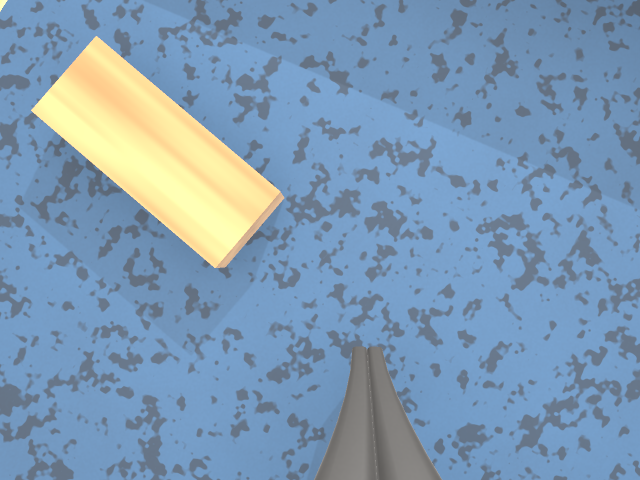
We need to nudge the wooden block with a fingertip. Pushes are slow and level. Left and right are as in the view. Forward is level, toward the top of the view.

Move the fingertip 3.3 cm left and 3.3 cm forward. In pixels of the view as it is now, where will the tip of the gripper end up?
[223, 217]

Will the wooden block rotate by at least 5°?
No.

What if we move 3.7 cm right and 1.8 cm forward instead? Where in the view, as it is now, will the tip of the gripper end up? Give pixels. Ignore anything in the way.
[525, 284]
